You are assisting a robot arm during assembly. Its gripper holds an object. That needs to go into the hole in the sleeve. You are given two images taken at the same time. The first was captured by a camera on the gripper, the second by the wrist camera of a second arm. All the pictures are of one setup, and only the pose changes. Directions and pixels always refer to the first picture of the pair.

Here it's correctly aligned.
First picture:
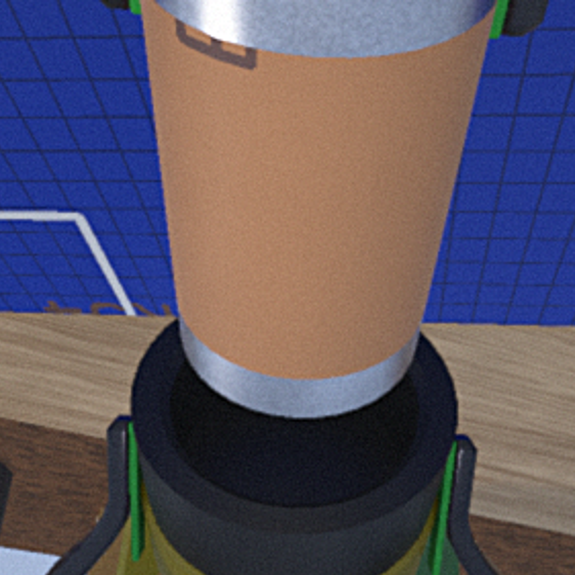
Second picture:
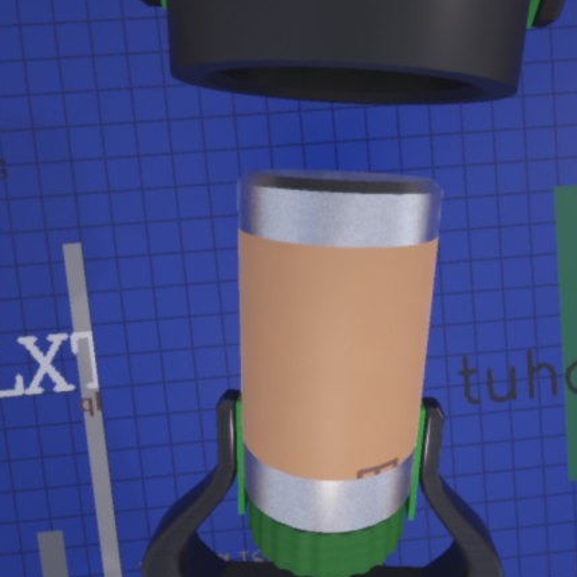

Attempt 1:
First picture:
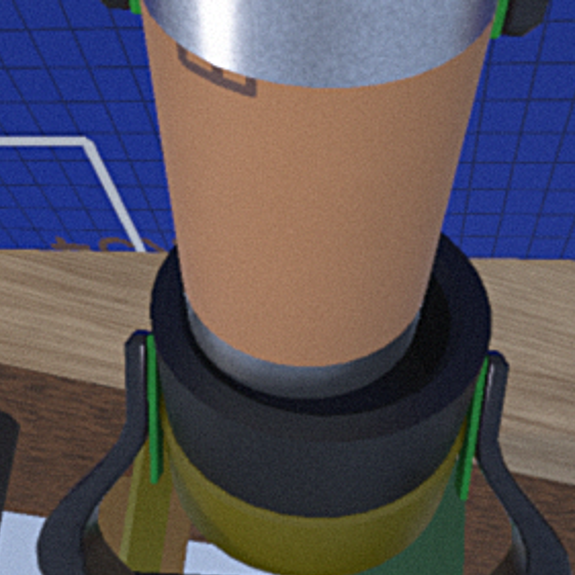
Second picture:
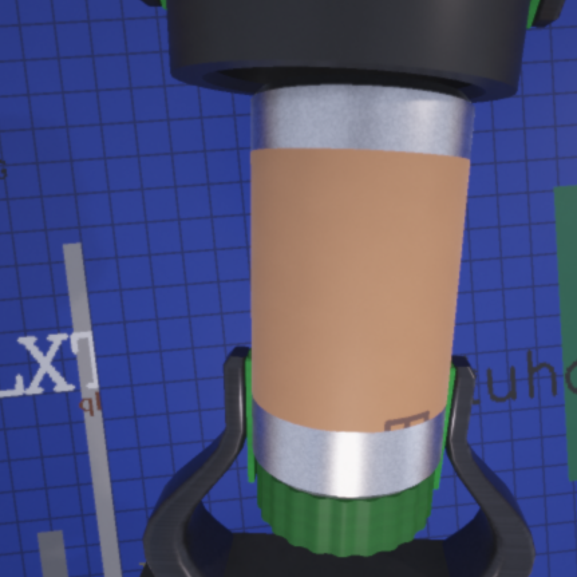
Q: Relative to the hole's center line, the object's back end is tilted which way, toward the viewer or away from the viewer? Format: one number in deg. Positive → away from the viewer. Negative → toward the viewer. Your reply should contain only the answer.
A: -4
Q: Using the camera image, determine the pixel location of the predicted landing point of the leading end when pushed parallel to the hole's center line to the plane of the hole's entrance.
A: (302, 316)
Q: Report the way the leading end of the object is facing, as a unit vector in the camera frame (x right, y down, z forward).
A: [-0.04, 0.45, 0.89]

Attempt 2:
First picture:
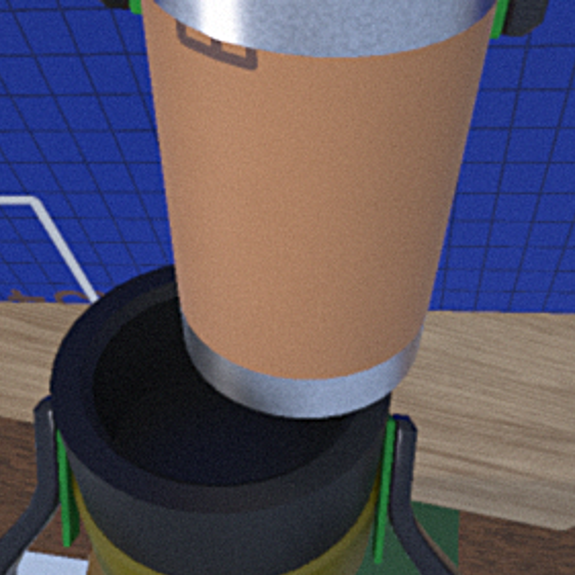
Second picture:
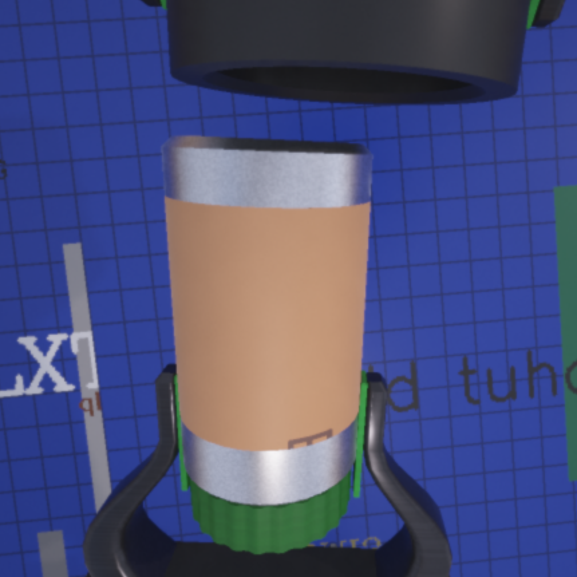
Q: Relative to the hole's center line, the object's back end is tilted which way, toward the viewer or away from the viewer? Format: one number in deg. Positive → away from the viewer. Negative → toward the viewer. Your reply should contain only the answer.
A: 0
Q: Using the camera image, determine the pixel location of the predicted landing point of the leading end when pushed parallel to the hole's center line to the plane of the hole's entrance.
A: (300, 372)
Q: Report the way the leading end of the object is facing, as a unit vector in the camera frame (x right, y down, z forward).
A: [-0.04, 0.56, 0.83]
